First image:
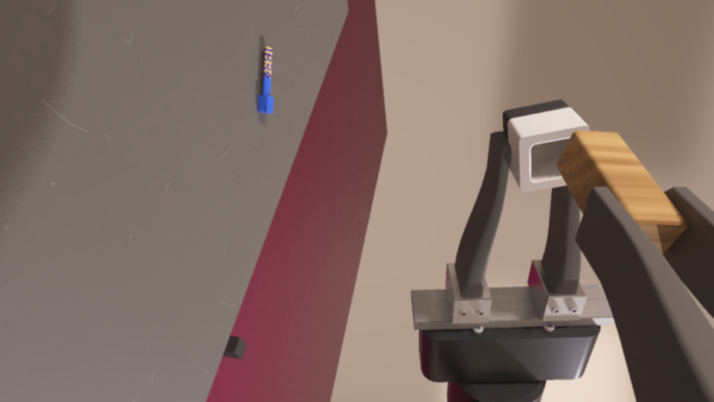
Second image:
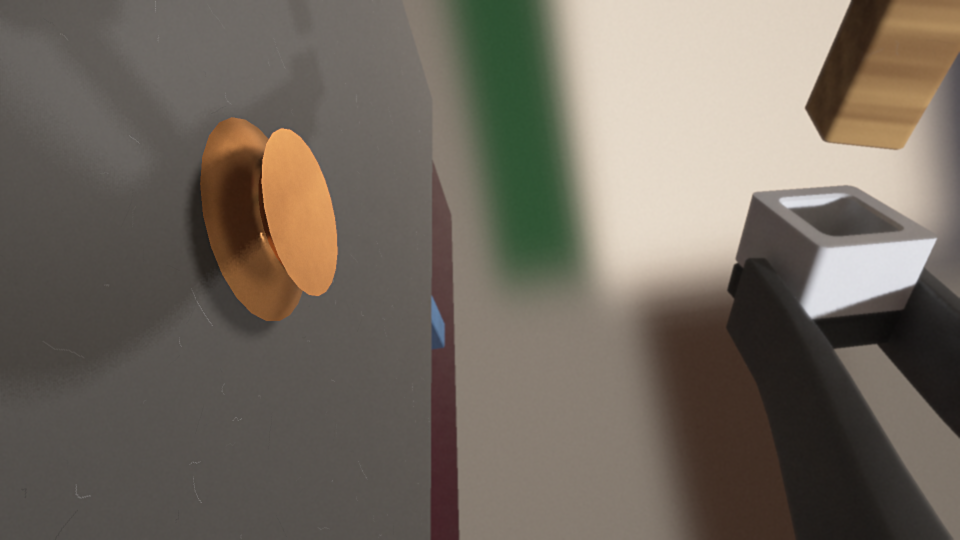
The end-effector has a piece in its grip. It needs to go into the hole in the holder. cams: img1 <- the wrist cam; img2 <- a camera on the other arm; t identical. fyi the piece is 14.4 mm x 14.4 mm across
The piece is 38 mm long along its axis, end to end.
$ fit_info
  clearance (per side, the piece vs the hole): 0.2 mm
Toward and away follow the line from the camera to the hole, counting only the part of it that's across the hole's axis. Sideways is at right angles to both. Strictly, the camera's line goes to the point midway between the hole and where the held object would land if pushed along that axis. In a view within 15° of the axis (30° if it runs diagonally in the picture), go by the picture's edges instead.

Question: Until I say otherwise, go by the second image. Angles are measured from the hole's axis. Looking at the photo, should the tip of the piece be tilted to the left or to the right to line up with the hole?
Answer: To the right.
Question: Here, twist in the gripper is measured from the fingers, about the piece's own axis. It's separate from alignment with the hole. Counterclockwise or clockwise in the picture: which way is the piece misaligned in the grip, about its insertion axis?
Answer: clockwise
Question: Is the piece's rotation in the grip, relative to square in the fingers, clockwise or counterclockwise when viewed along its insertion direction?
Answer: Clockwise
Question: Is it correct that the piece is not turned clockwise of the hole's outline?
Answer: No
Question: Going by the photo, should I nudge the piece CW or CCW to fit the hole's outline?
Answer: Nudge it 18° CCW.
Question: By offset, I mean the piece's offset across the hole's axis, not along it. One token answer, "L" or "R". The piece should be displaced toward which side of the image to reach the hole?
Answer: R
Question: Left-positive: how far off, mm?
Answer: 3 mm
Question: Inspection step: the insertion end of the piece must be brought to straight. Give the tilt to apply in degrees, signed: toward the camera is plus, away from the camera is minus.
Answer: 7°
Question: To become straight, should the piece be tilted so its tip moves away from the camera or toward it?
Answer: It should be tilted so its tip moves toward the camera.
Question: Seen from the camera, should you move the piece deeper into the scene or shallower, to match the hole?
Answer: Shallower
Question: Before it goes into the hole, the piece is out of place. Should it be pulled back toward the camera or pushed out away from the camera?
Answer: Pulled back
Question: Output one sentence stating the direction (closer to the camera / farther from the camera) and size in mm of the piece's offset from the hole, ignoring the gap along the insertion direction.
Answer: The piece is 11 mm farther from the camera.
